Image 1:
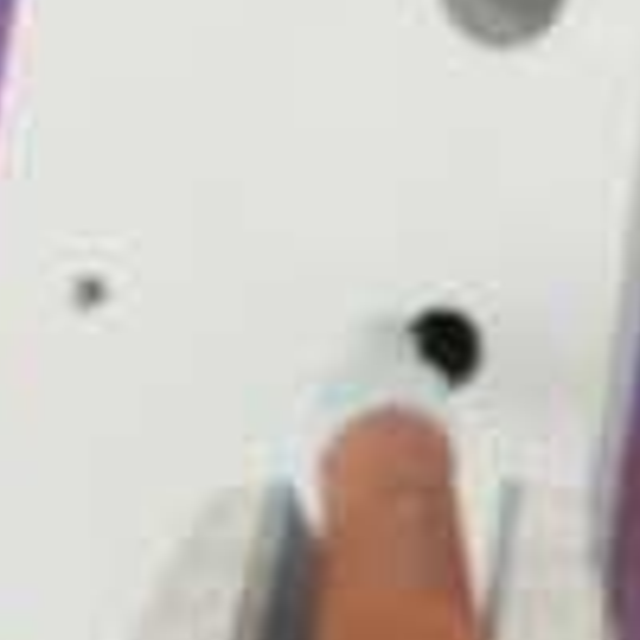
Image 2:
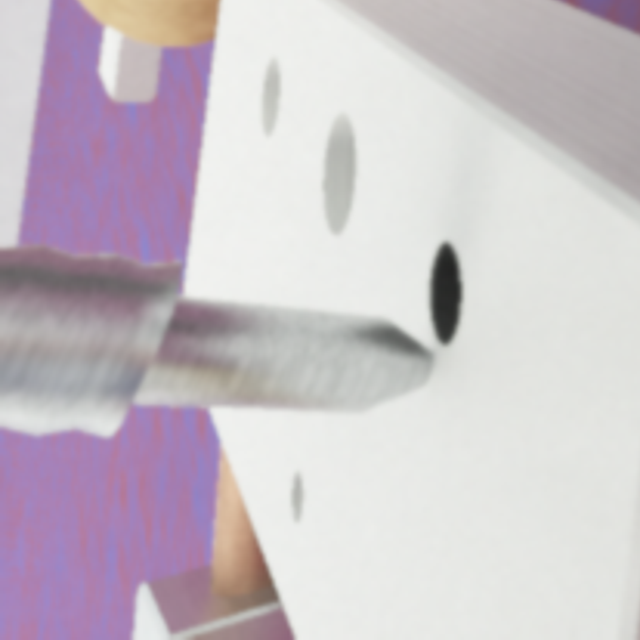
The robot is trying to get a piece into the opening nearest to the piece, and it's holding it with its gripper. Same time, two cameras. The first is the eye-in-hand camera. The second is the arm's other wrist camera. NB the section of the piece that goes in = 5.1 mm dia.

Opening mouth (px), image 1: (441, 349)
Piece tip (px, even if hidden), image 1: (375, 337)
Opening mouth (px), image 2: (445, 292)
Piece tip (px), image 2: (426, 369)
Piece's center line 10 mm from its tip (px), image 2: (230, 353)
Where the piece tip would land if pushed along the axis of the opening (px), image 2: (434, 367)
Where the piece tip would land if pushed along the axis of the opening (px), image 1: (376, 335)

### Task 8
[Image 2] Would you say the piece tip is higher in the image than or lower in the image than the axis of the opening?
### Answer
Lower

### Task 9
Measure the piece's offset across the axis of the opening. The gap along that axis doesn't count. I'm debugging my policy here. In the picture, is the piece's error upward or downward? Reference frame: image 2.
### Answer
Downward

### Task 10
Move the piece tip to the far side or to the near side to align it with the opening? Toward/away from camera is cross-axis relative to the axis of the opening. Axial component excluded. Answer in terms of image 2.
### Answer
Near side

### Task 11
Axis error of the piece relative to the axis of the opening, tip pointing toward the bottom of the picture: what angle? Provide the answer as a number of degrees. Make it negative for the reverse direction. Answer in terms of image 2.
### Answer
15.5

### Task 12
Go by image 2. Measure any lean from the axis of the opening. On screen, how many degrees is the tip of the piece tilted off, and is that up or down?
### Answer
15.5°, down
